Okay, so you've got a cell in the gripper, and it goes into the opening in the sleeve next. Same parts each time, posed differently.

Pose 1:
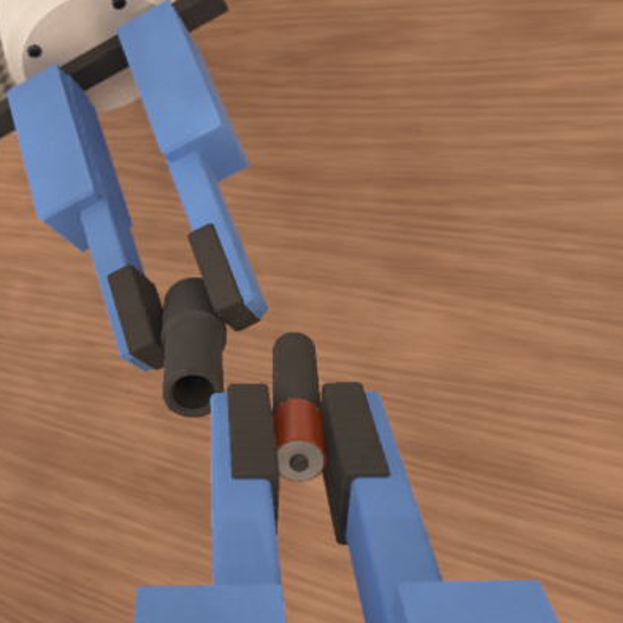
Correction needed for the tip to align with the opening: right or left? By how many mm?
Left, 26.1 mm
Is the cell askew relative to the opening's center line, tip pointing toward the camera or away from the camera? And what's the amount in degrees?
Away, 5°
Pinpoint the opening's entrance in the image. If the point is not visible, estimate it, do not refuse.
(193, 394)

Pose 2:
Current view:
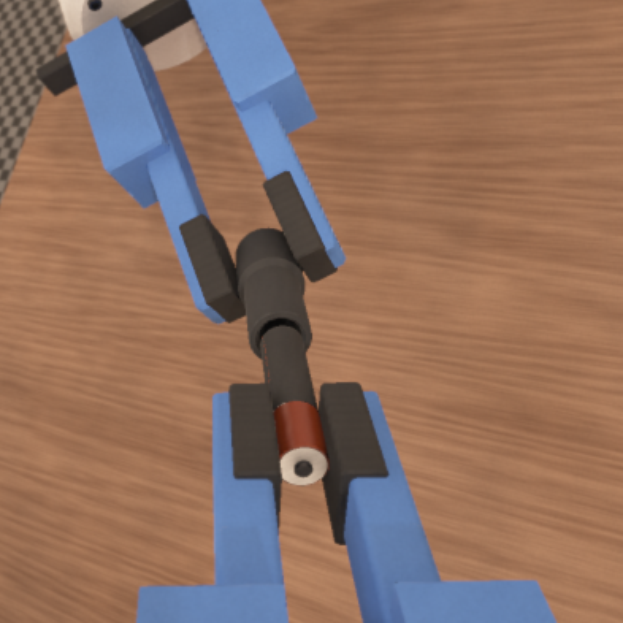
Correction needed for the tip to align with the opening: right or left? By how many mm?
Left, 0.1 mm
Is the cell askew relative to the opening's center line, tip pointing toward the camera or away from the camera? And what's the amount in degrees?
0°
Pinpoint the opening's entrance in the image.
(280, 338)

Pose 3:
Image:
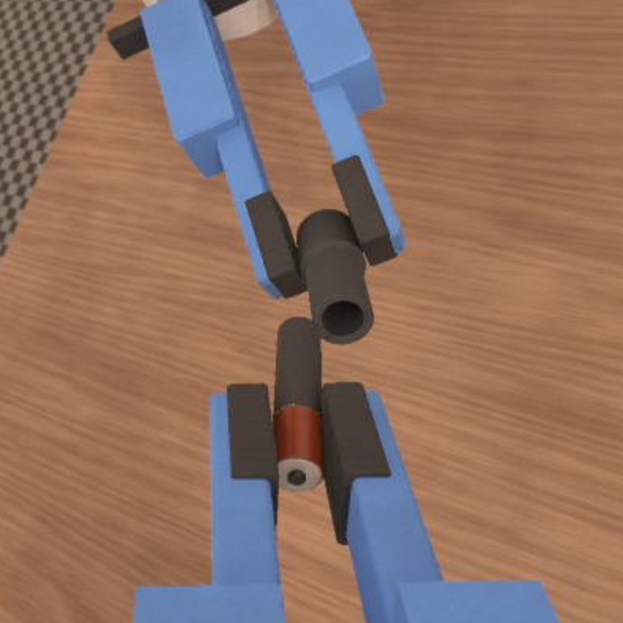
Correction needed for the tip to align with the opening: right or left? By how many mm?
Right, 11.2 mm
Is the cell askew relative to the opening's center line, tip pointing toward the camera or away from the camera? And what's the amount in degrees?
Toward, 3°
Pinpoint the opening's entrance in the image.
(343, 320)

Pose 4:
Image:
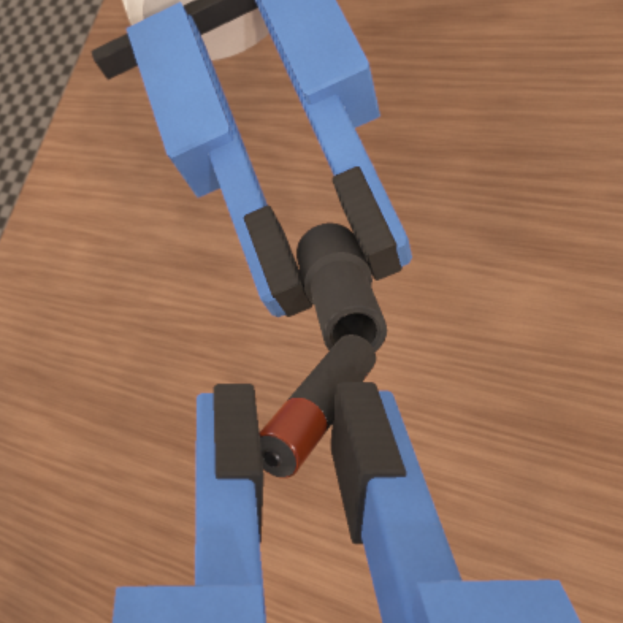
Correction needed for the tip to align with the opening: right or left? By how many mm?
Right, 1.3 mm
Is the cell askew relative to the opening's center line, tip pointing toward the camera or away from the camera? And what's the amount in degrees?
Away, 13°
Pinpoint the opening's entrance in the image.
(355, 334)

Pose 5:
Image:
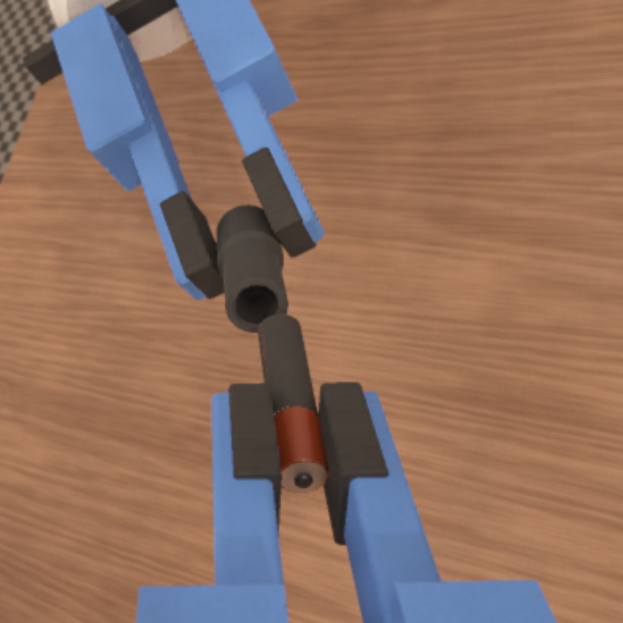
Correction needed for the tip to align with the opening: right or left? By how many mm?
Left, 4.5 mm
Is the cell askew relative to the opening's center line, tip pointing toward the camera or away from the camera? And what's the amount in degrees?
Toward, 11°
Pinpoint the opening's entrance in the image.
(256, 306)
